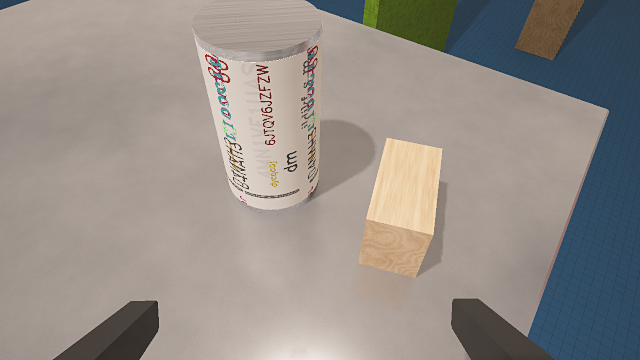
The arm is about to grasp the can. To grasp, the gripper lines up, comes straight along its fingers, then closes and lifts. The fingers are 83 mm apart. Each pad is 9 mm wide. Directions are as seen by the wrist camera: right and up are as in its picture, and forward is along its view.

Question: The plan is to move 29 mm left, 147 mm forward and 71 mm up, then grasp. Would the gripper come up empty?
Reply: No

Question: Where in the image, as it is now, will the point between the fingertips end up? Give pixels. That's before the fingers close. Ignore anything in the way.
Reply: [270, 129]

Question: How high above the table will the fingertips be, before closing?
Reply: 46 mm

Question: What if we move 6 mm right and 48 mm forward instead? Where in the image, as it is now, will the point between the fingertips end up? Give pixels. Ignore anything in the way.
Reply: [325, 272]

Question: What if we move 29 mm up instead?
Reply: [306, 210]

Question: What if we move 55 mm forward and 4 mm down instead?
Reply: [310, 279]

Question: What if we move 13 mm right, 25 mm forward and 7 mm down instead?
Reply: [347, 309]

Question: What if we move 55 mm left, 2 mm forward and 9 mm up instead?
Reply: [115, 280]

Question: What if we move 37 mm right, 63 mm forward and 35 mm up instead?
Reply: [394, 186]

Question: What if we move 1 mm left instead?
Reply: [301, 313]
